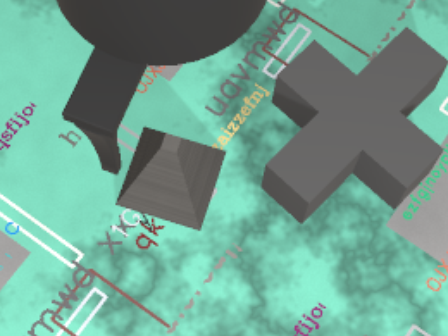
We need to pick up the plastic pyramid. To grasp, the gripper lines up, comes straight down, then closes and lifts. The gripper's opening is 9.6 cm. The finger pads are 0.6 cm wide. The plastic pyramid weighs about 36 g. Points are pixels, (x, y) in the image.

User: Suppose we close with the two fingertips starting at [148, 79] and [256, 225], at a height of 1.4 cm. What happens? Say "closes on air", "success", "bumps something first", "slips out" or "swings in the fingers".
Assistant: slips out
